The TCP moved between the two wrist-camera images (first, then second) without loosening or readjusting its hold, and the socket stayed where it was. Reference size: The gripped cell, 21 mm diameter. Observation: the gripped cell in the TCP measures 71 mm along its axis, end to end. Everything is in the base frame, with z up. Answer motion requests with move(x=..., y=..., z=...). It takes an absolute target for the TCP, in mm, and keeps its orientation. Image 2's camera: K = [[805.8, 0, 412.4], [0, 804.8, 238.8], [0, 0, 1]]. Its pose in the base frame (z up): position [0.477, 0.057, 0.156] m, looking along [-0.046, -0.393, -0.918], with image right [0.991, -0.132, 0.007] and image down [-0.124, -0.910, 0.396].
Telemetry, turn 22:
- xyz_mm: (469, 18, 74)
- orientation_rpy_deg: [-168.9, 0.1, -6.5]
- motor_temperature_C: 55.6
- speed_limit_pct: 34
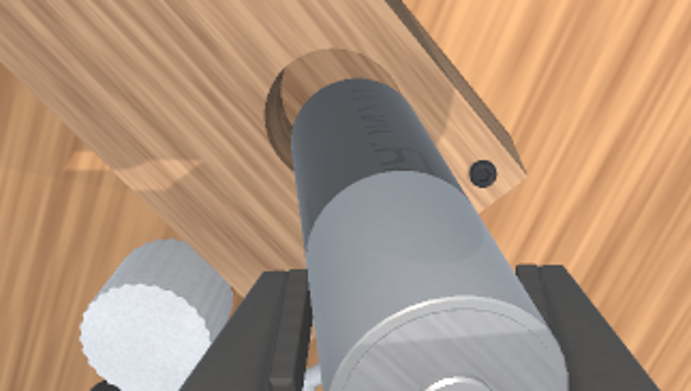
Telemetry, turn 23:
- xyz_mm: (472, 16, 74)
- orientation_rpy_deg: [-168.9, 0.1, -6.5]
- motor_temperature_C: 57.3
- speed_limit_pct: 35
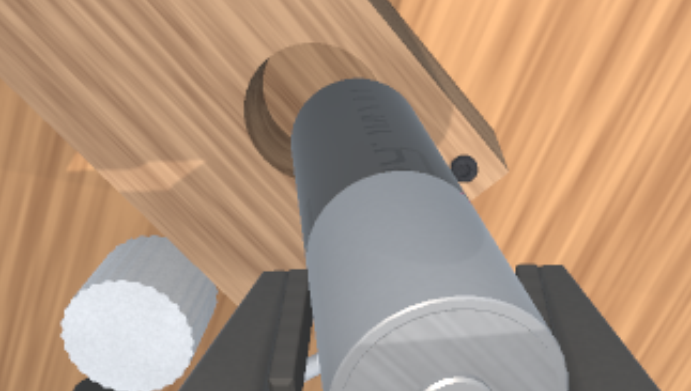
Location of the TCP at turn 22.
(469, 18, 74)
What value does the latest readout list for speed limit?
35%
